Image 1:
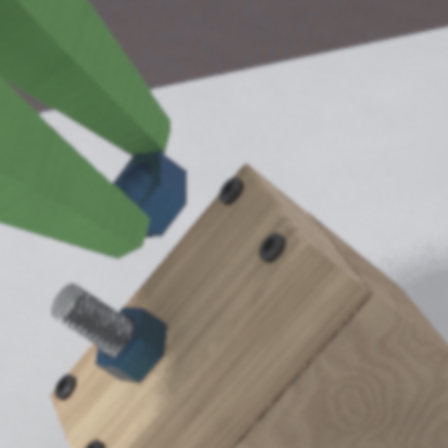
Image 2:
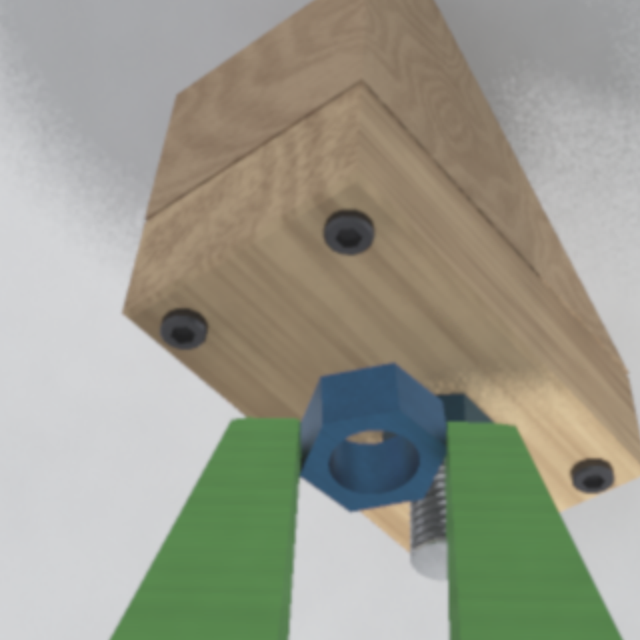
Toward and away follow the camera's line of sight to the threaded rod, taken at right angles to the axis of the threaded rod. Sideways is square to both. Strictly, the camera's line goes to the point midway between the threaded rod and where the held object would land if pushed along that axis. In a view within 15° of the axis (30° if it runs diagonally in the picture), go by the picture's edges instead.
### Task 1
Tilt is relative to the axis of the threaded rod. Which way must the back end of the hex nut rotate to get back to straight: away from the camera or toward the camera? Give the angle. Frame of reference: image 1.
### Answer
Away from the camera, 5°

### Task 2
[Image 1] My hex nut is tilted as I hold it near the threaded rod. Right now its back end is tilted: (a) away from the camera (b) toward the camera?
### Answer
b

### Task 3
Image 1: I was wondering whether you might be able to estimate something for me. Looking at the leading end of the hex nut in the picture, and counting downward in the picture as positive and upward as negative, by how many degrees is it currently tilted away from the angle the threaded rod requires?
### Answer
-2°

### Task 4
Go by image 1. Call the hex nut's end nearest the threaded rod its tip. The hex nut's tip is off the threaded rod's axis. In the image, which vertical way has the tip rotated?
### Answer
Up

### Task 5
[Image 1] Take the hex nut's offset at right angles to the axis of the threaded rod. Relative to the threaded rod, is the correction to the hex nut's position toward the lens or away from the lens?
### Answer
Away from the lens

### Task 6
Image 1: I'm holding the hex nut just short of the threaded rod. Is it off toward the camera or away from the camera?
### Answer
It's off toward the camera.

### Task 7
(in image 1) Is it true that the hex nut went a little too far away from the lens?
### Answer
No

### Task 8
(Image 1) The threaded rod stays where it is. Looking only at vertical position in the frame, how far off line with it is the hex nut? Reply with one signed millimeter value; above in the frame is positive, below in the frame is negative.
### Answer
+24.0 mm
